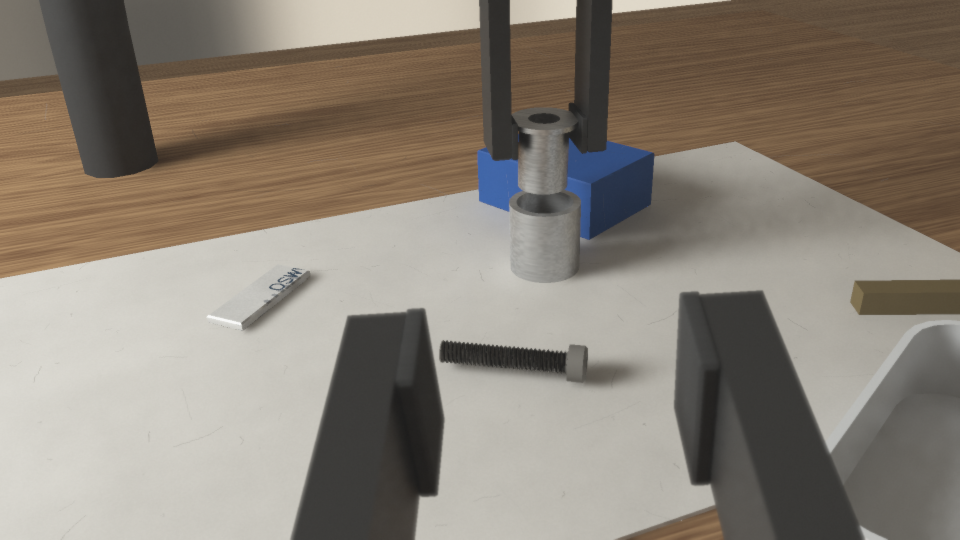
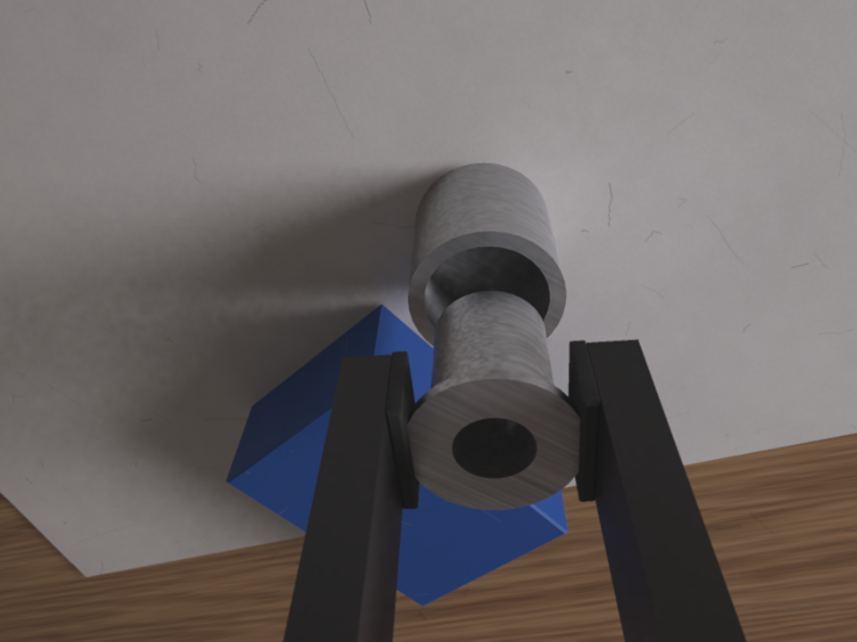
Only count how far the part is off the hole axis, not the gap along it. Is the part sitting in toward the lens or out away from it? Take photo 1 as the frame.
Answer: out
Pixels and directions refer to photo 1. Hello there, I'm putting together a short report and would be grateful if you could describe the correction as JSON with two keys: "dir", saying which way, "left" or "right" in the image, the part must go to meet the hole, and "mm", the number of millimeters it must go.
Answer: {"dir": "right", "mm": 1}
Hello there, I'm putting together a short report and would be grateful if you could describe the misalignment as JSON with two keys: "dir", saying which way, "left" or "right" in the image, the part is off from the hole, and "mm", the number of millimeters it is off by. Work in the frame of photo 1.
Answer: {"dir": "left", "mm": 1}
